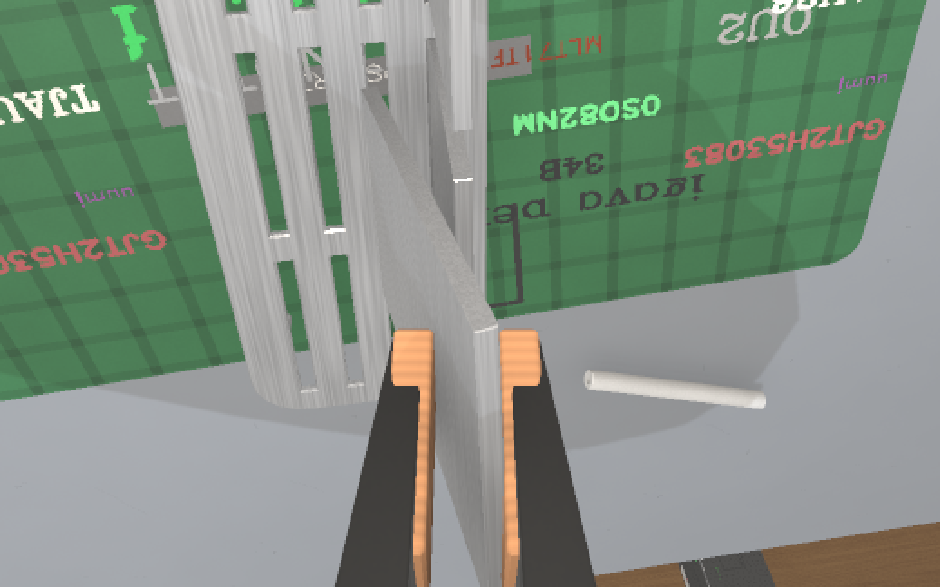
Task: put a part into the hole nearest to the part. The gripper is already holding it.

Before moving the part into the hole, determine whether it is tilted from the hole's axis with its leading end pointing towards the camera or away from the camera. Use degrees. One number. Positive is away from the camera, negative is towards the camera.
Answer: 10

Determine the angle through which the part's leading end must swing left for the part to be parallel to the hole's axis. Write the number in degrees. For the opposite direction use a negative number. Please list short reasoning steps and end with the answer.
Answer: Leading end at (379, 194)
50 mm back along its center line: (446, 362)
If it were straight, that would be at (390, 412)
The difference has a component of 57.8 px right
At about 6.39 px/mm, that's 57.8 / 6.39 = 9.0 mm
Its back end leans asin(9.0 / 50) = 10° that way, so its leading end points left
Answer: -10

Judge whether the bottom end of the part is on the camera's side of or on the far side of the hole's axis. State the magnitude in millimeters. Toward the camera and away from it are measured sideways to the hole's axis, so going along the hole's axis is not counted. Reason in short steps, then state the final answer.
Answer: Leading end at (379, 194), hole at (382, 142)
Gap along the axis ≈ 13.4 mm
Pushed straight in, it lands at (377, 154)
Its miss has a component of 11.9 px away from the camera
Scale that way ≈ 3.43 px/mm
Offset = 11.9 / 3.43 = 3.5 mm
Answer: Far side, 3.5 mm

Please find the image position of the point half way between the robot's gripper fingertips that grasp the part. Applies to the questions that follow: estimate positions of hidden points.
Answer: (466, 363)

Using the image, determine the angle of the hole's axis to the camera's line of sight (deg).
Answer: 39 degrees

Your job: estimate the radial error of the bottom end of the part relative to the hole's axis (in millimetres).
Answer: 3.7 mm
